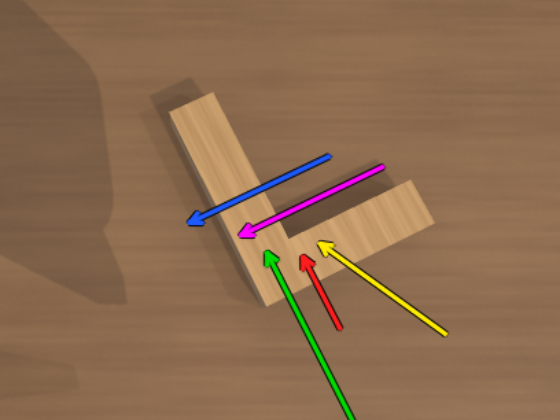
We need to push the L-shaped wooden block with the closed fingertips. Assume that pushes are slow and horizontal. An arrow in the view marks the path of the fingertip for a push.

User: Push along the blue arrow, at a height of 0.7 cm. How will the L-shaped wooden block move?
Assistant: It slides, and turns counterclockwise by about 25° (seen from above).
